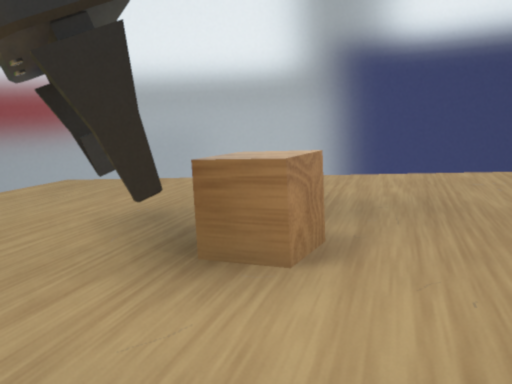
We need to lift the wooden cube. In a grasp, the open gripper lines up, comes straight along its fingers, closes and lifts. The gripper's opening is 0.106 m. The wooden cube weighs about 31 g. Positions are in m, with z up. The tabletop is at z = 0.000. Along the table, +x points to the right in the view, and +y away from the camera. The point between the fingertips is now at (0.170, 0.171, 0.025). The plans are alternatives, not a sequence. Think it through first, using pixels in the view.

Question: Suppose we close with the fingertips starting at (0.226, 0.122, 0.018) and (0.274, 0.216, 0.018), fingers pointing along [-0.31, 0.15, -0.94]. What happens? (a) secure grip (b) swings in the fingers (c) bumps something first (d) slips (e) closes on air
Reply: Open fingertips: (242, 211) and (333, 175)
Their height above the table: 0.018 m
Way in: a finger hits the wooden cube at (267, 159).
Answer: c

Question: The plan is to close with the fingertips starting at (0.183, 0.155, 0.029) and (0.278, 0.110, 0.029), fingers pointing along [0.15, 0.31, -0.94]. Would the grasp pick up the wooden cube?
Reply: Open fingertips: (141, 176) and (399, 176)
Their height above the table: 0.029 m
Way in: clear.
The fingers overlap it by 0.010 m from their tips.
Width at the pads: 0.036 m
Once gripped, the pads press on it head-on.
Weight: about 31 g
Center of mass: (262, 202)
The pads can hold that.
Answer: Yes.

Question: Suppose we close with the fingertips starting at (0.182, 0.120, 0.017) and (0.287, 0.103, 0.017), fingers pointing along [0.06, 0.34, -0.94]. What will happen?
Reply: Open fingertips: (118, 221) and (433, 216)
Their height above the table: 0.017 m
Way in: clear.
The fingers overlap it by 0.013 m from their tips.
They only catch its edge, so the first finger pushes it aside.
Answer: A finger catches its edge, and pushes it aside.
